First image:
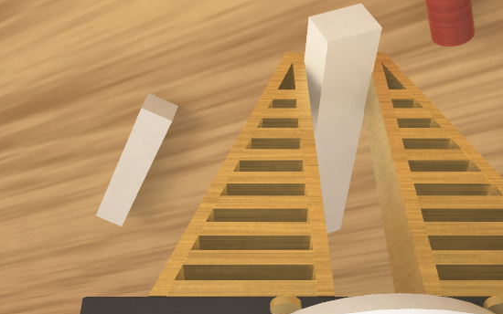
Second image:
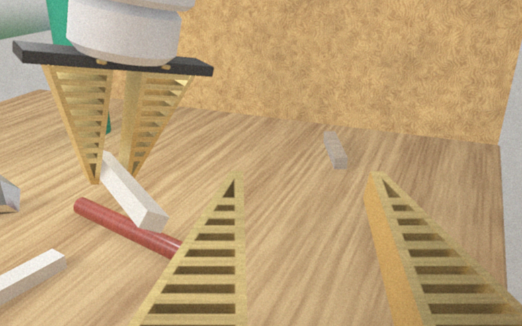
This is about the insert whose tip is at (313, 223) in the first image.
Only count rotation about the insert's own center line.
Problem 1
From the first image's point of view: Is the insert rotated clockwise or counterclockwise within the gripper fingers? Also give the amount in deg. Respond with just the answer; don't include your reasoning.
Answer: 22° counterclockwise

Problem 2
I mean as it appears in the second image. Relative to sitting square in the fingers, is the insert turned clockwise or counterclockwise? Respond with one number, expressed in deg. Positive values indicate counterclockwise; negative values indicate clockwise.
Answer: -22

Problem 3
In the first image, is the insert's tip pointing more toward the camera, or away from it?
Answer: Away
